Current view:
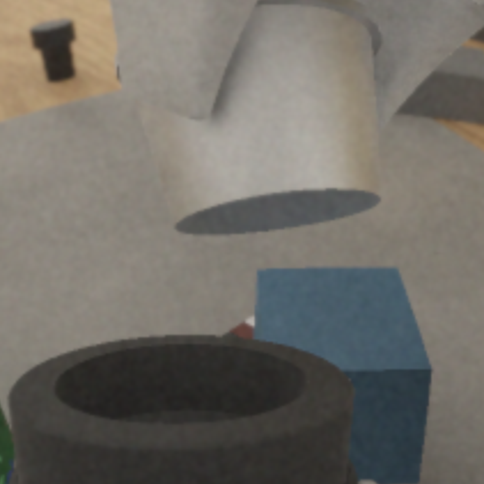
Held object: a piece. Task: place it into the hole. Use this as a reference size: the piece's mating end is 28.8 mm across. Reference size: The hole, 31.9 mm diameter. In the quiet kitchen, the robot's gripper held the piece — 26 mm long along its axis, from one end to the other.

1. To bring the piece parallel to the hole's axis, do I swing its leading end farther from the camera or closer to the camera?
Farther

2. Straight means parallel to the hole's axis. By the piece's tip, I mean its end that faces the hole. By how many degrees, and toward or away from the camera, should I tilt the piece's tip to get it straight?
16 degrees, away from the camera.

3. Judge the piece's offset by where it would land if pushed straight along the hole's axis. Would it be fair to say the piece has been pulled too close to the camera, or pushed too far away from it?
pushed

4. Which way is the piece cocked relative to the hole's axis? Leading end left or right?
Right

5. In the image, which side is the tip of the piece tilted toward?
Right

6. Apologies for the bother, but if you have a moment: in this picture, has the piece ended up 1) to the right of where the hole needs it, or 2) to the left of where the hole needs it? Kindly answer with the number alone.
1
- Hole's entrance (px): (180, 377)
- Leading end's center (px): (278, 213)
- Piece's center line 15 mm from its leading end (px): (260, 115)
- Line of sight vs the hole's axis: 72°
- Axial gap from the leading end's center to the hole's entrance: 19.4 mm
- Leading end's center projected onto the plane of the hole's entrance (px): (274, 344)
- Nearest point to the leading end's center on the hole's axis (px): (177, 223)
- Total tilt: 18°
